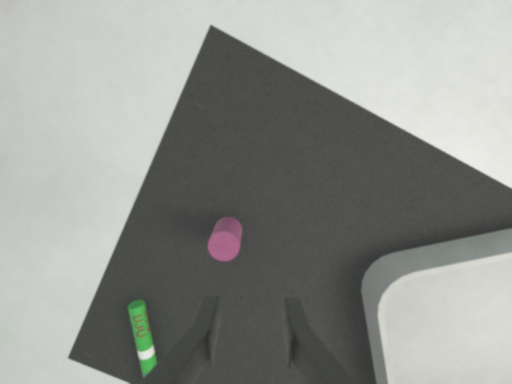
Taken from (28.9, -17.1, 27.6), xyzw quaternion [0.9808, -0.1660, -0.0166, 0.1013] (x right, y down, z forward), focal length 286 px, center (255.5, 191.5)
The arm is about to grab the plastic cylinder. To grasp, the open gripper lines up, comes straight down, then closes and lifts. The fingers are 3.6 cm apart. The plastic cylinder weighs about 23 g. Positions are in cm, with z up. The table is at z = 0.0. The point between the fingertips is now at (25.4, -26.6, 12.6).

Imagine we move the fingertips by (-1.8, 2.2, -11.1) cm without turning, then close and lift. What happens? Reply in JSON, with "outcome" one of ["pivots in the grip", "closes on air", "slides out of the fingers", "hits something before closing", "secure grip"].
{"outcome": "secure grip"}

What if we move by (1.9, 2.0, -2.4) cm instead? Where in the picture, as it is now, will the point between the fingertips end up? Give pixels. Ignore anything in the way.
(270, 251)

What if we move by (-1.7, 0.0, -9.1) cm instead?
(235, 253)

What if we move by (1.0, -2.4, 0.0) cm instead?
(280, 338)

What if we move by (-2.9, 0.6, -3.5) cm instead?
(210, 284)

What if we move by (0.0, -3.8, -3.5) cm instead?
(269, 323)

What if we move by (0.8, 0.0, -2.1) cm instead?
(263, 286)

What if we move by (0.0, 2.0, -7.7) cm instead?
(245, 233)

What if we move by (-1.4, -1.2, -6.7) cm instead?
(241, 277)
